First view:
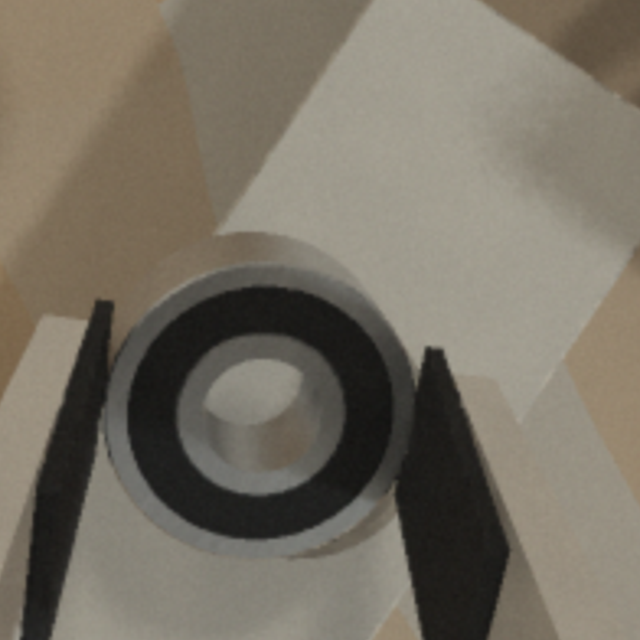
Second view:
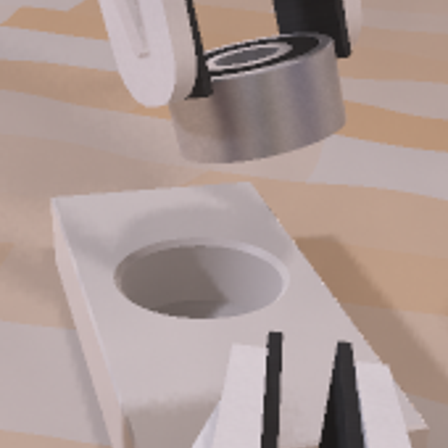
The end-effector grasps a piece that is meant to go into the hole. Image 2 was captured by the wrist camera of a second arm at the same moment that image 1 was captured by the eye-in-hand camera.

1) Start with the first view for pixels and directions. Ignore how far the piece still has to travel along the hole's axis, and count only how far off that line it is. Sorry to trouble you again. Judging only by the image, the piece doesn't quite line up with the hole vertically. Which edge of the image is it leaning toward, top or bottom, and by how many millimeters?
Top, 8 mm

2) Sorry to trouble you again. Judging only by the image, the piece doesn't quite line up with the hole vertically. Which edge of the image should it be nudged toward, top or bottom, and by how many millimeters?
Bottom, 8 mm

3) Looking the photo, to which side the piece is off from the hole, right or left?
Left

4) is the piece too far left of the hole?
yes

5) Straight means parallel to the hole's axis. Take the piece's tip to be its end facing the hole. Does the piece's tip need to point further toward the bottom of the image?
Yes

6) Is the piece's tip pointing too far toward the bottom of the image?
No

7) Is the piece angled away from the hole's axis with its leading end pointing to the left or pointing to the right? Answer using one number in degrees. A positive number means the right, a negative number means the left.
-5

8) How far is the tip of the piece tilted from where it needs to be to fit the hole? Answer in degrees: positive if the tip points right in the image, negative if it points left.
-5°
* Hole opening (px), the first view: (298, 427)
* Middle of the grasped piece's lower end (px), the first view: (248, 373)
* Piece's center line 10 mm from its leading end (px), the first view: (257, 405)
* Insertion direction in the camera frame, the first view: [-0.02, -0.06, 1.00]
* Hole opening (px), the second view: (202, 275)
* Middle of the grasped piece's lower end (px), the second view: (263, 134)
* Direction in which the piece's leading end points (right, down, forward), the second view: [0.19, 0.87, 0.45]
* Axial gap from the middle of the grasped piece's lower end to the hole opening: 28 mm
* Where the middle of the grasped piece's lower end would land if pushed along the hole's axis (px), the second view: (258, 278)
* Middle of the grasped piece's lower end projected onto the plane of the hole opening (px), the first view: (245, 359)
